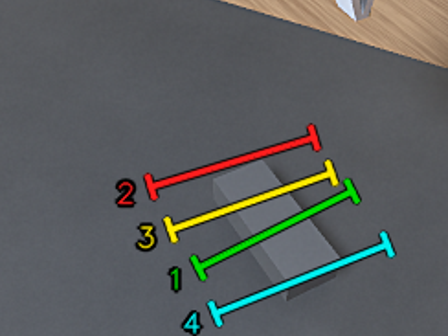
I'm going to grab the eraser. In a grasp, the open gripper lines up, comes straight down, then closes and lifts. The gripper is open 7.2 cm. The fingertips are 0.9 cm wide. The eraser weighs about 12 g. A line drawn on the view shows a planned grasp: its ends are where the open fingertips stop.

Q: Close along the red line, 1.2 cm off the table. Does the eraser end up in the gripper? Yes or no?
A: No
